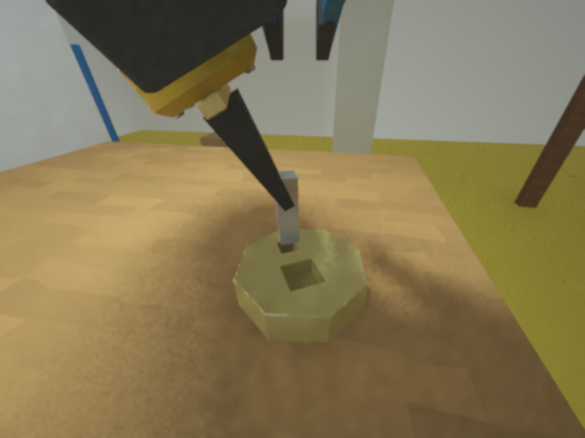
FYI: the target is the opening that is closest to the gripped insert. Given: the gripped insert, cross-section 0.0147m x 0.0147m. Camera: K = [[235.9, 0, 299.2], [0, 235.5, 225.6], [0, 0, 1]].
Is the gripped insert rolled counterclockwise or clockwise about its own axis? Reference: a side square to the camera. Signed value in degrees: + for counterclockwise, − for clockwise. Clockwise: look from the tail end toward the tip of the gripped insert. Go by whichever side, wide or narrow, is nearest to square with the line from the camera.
9
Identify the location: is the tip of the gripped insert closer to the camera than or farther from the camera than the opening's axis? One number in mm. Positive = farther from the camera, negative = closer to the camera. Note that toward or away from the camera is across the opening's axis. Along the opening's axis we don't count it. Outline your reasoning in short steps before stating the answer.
Tip at [288, 238], opening at [287, 246]
Gap along the axis ≈ 11.8 mm
Pushed straight in, it lands at [289, 249]
Its miss has a component of 3.4 px closer to the camera
Scale that way ≈ 0.76 px/mm
Offset = 3.4 / 0.76 = 4.5 mm
=> -4.5
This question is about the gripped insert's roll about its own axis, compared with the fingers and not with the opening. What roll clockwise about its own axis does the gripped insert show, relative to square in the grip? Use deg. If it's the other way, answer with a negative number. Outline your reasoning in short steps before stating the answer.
Across its tip, its midline runs from [279, 239] to [297, 236]
Square in the fingers, that would run from [279, 239] to [297, 236]
So it's rolled about 0°
=> 0
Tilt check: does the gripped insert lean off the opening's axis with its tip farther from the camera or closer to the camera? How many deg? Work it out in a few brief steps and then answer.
Tip at [288, 238]
50 mm back along its center line: [285, 178]
If it were straight, that would be at [285, 178]
The difference has a component of 0.1 px farther from the camera
At about 0.56 px/mm, that's 0.1 / 0.56 = 0.2 mm
Its tail end leans asin(0.2 / 50) = 0° that way
=> 0°
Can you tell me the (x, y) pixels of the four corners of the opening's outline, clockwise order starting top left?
[276, 243], [293, 239], [299, 249], [281, 253]
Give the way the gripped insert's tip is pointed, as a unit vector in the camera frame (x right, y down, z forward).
[0.02, 0.84, 0.55]
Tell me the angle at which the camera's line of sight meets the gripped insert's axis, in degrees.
54
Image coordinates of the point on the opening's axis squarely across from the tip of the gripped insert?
[287, 234]
